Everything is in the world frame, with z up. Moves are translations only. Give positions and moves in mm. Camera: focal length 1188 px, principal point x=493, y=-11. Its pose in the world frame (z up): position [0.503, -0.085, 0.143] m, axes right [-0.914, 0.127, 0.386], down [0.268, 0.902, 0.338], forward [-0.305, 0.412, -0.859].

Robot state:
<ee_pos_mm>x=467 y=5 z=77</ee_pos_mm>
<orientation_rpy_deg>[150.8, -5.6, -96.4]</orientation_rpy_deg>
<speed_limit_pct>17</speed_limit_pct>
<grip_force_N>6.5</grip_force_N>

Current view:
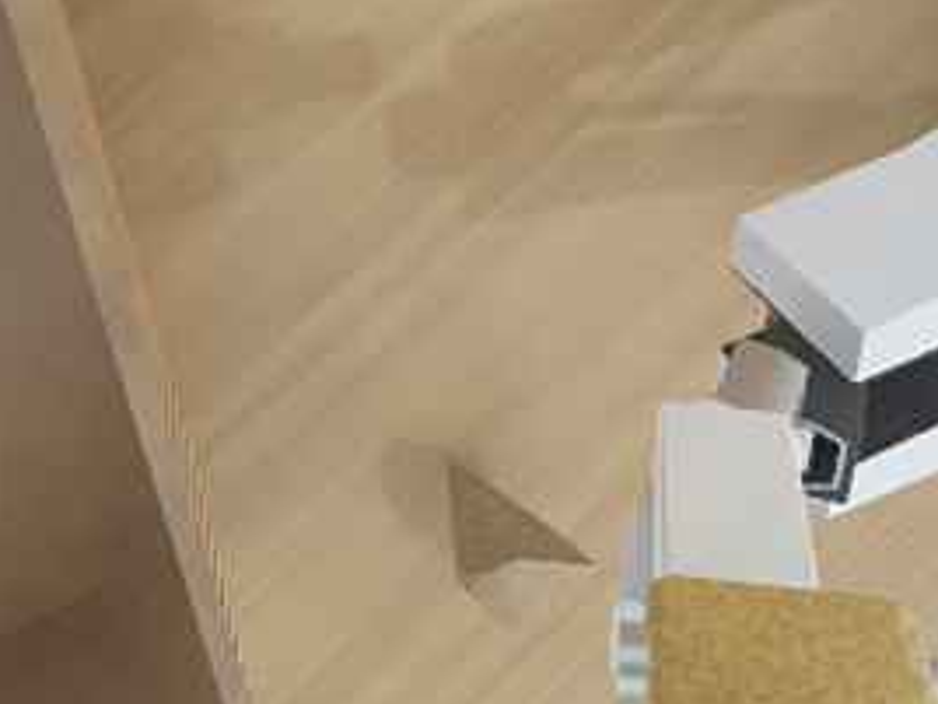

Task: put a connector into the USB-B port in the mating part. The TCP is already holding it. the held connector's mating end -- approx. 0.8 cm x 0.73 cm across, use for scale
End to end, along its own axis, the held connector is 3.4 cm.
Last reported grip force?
6.5 N
